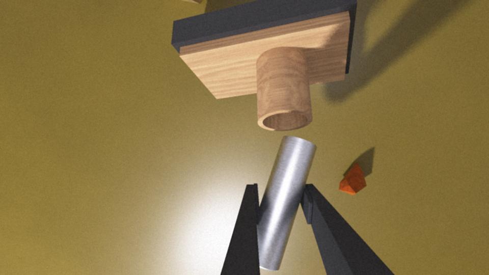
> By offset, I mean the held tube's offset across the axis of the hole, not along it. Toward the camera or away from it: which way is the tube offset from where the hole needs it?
Away

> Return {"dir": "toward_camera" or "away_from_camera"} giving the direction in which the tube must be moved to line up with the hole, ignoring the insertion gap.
{"dir": "toward_camera"}

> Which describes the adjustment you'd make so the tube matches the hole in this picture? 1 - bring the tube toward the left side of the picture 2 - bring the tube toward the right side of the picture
1

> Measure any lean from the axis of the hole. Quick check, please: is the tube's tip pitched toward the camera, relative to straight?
Yes

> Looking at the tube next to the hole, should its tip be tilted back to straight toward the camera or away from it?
Its tip should be tilted back away from the camera.

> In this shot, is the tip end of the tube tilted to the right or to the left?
It's tilted to the right.

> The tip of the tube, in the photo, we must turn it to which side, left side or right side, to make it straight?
left
